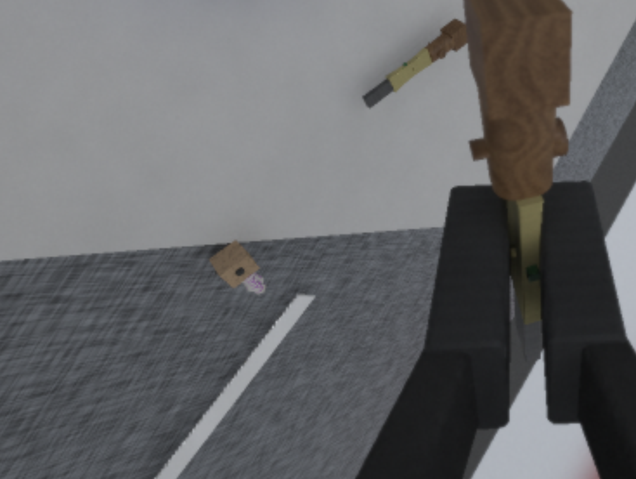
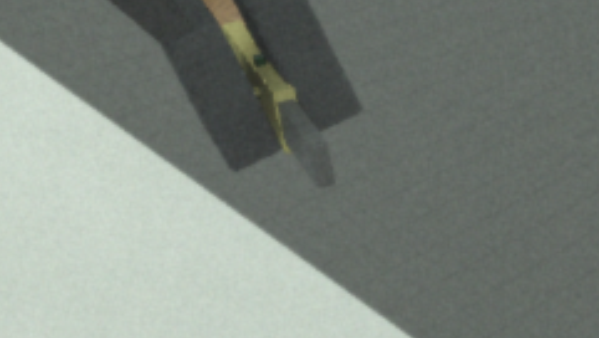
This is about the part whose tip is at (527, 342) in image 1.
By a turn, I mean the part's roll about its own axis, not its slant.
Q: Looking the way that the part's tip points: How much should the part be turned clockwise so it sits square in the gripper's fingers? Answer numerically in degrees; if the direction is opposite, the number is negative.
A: 13.9
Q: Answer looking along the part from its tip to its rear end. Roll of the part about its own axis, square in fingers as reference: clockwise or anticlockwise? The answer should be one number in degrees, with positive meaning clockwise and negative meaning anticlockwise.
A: 13.9
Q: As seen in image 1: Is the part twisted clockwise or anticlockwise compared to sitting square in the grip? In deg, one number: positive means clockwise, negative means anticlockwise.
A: -13.9
